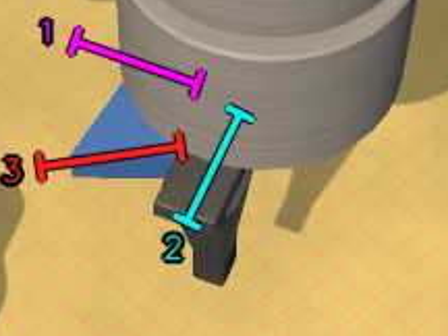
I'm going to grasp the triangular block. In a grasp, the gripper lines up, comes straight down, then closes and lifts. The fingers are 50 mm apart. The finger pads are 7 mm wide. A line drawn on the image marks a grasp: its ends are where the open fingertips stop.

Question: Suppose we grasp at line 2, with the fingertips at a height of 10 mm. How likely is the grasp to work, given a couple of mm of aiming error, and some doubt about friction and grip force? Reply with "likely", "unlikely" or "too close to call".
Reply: unlikely
